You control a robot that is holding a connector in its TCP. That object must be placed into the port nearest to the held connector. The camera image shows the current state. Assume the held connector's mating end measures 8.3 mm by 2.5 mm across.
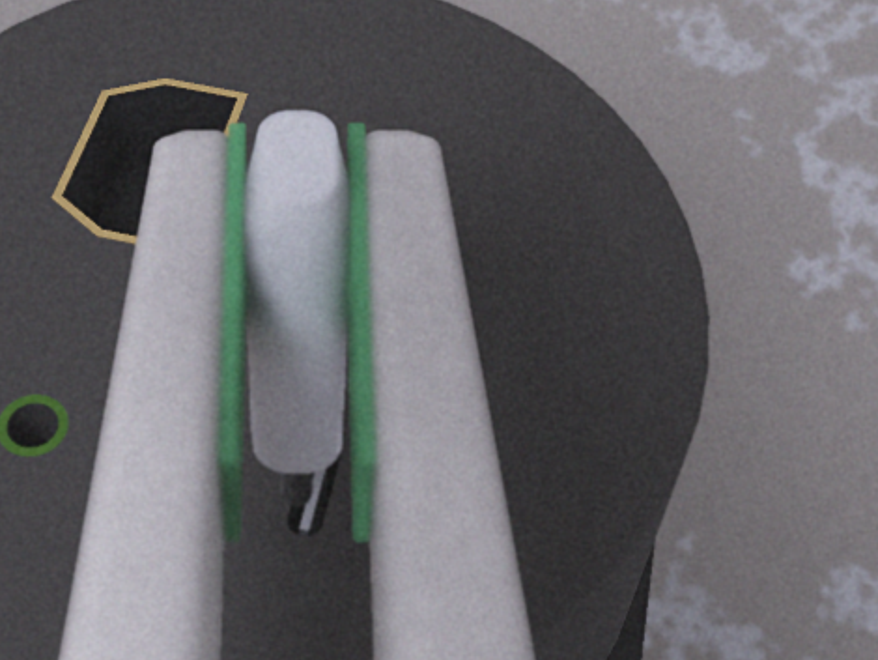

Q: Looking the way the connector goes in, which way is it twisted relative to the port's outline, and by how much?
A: Counterclockwise, 14°
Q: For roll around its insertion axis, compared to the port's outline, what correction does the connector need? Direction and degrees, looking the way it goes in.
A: Clockwise 14°
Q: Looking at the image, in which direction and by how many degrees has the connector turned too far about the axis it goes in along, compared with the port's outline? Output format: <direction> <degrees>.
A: counterclockwise 14
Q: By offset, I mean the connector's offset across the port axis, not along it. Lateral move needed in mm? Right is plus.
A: 1.4 mm
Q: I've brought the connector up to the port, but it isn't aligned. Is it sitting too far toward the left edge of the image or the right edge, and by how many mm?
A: The left edge, 1.4 mm
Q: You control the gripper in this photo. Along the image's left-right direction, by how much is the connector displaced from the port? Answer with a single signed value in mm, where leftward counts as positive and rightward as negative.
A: +1.4 mm
